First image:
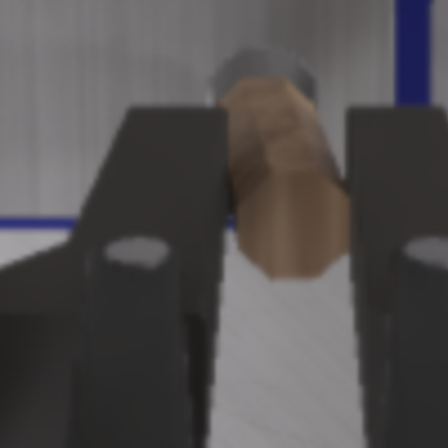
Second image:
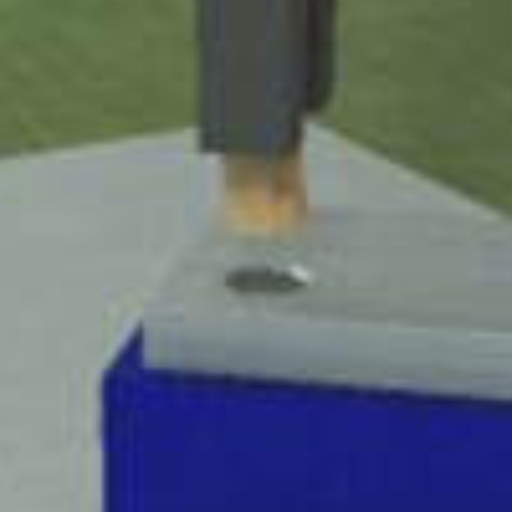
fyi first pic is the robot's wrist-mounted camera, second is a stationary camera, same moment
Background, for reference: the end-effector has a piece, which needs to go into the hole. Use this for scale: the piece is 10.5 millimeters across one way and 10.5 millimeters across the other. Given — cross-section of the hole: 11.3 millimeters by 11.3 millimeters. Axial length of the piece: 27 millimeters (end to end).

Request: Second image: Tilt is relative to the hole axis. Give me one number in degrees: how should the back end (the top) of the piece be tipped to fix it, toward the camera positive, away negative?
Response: -7°
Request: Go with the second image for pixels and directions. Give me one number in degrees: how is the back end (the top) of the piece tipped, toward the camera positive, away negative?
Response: +7°
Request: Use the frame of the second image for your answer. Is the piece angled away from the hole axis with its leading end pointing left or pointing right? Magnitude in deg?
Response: 4° right
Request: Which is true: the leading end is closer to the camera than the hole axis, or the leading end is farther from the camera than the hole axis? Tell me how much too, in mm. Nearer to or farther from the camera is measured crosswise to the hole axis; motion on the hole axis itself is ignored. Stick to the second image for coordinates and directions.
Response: 0.0 mm
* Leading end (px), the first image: (262, 125)
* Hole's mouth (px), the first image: (263, 100)
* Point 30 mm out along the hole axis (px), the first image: (259, 196)
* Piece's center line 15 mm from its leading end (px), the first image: (280, 178)
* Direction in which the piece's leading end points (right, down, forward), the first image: [-0.13, -0.23, 0.96]
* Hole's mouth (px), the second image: (264, 279)
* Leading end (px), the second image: (265, 219)
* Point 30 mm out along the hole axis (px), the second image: (268, 65)
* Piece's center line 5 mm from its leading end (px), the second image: (264, 185)
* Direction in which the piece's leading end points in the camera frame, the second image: [0.08, 0.84, 0.54]
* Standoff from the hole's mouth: 8.7 mm
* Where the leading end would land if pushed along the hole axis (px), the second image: (264, 279)
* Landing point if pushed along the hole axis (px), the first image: (263, 100)
